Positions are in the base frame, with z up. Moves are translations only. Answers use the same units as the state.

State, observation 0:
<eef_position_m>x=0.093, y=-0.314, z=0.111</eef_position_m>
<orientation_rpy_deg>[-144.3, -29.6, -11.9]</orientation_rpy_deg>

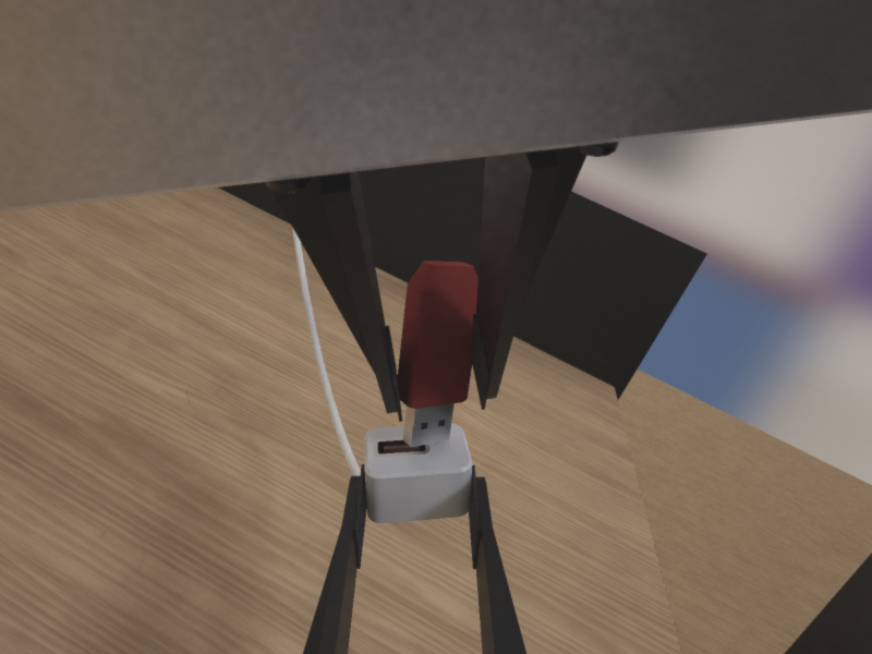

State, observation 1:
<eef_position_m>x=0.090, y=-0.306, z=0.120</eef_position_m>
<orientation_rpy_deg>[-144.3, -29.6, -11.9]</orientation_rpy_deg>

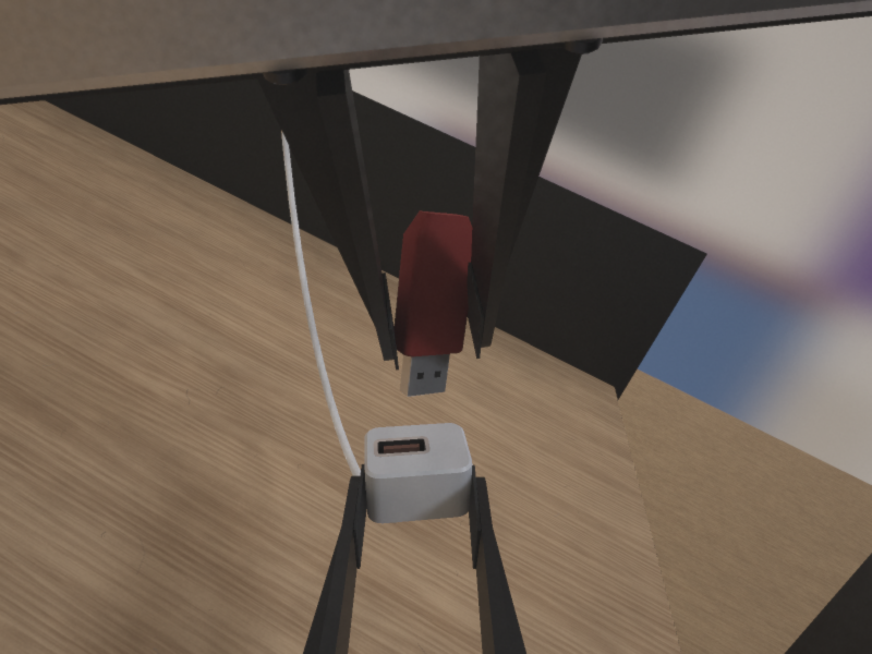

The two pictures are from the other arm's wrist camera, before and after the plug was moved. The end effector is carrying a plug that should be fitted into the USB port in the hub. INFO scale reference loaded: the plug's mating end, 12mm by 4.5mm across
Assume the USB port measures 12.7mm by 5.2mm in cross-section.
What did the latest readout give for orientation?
[-144.3, -29.6, -11.9]

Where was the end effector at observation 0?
x=0.093, y=-0.314, z=0.111

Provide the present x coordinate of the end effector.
0.090
